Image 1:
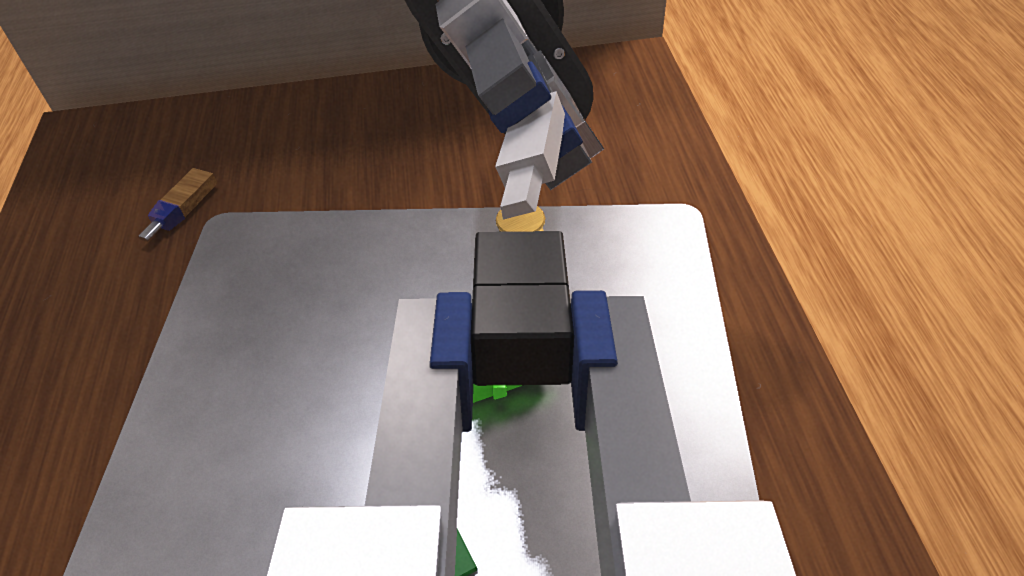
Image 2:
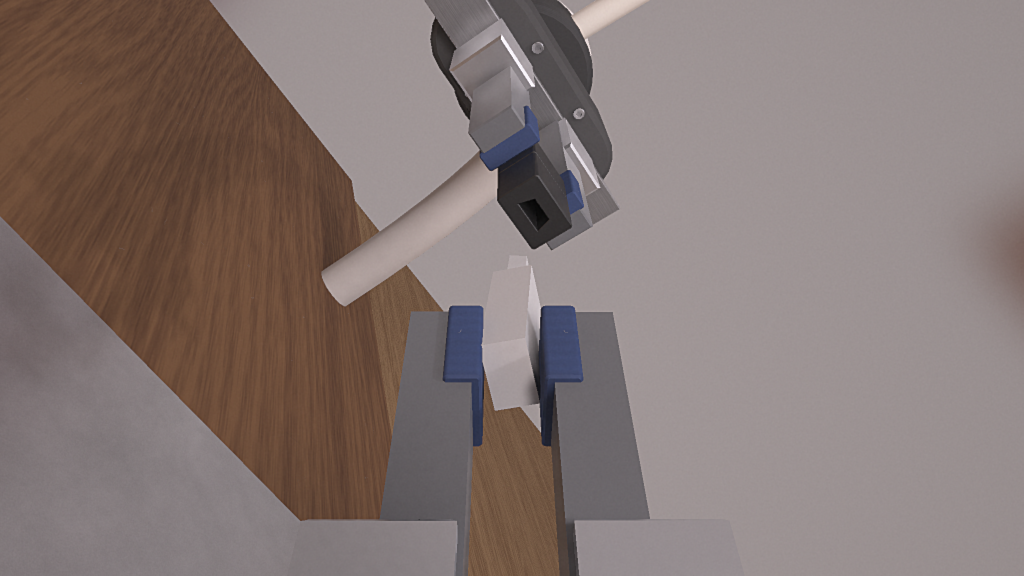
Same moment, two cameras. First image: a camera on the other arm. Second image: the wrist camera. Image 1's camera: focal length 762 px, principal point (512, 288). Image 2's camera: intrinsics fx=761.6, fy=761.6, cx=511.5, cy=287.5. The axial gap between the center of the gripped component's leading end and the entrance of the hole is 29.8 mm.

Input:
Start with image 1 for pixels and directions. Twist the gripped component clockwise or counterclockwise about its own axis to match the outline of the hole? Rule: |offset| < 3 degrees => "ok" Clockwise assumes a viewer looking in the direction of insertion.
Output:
Counterclockwise
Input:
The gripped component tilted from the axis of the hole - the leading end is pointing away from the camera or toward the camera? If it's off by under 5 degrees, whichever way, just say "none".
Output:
none
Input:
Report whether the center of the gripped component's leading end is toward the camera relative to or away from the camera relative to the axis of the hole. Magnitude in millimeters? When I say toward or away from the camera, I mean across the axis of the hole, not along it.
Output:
5.9 mm away
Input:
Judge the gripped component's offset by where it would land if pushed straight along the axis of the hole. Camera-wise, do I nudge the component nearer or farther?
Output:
nearer
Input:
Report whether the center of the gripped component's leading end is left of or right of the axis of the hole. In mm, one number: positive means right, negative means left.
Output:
-0.5
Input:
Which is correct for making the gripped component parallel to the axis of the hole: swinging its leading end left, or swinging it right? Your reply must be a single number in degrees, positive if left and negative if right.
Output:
-9
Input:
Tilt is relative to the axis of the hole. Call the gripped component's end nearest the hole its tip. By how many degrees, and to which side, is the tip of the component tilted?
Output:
9° to the left
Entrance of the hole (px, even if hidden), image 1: (519, 255)
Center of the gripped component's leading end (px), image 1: (516, 209)
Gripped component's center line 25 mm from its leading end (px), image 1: (527, 163)
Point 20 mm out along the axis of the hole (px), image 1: (517, 210)
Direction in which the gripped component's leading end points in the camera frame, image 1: [-0.14, 0.64, -0.76]
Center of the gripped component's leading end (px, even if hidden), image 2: (521, 270)
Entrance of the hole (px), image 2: (535, 213)
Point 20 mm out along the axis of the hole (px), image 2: (537, 242)
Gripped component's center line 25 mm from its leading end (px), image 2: (517, 306)
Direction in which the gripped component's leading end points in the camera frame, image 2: [0.05, -0.36, 0.93]
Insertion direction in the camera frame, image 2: [-0.01, -0.49, 0.87]
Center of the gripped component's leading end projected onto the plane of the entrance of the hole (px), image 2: (519, 224)
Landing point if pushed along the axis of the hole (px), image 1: (517, 275)
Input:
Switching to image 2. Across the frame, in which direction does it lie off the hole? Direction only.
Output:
left
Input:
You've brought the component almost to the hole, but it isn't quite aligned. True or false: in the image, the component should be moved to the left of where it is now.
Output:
False
